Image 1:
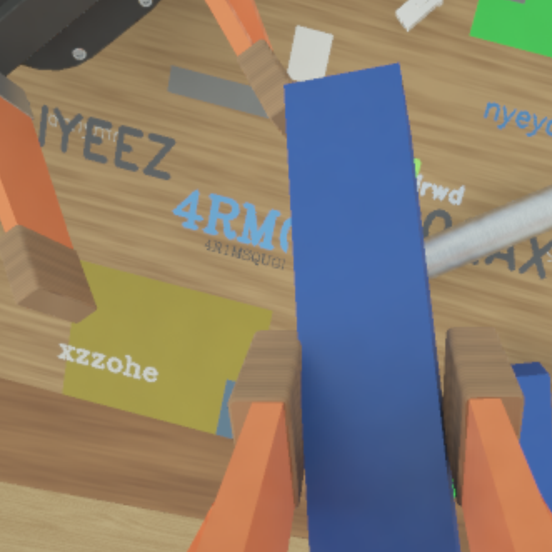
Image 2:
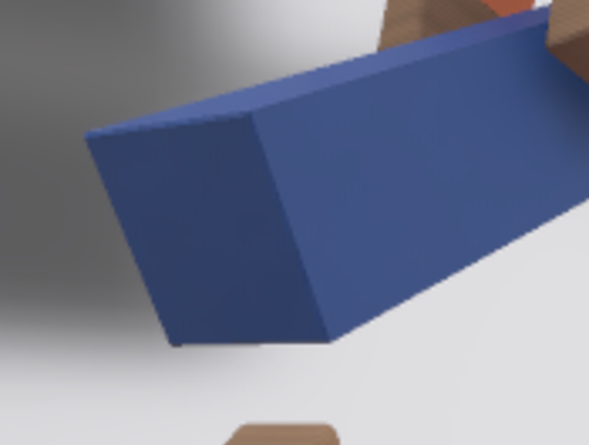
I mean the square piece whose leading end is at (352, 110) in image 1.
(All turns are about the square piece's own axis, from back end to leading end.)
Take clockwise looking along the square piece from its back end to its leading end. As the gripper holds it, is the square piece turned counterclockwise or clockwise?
Counterclockwise
